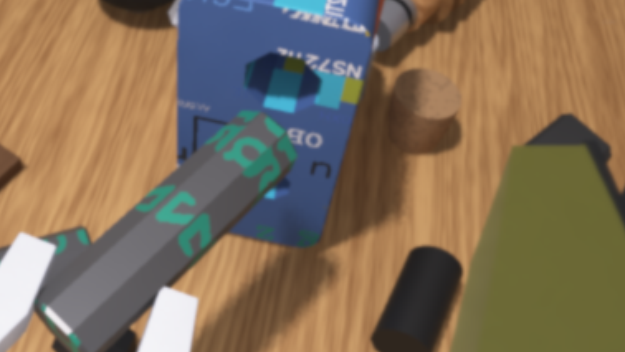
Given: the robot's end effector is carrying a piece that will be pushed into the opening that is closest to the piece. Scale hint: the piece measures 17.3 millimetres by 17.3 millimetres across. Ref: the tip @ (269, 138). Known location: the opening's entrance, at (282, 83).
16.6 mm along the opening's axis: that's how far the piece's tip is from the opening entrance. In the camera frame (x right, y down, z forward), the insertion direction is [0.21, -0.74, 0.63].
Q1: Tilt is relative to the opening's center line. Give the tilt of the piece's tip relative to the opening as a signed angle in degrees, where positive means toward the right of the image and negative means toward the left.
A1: +27°
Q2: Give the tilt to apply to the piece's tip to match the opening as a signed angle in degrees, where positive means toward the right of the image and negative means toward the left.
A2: -27°
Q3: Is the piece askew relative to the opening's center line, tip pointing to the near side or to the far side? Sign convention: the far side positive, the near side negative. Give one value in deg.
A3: -6
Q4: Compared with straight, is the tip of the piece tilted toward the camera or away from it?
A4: The tip is tilted 6° toward the camera.
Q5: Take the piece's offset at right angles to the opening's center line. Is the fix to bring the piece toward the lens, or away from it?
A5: Toward the lens, 3 mm.
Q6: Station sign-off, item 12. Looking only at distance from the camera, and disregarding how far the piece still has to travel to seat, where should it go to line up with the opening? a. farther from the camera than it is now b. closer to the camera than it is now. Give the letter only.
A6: b
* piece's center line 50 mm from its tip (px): (120, 277)
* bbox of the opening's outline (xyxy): [244, 53, 321, 111]
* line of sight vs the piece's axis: 60°
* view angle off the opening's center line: 45°
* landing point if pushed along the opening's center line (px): (282, 91)
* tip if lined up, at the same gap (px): (269, 130)
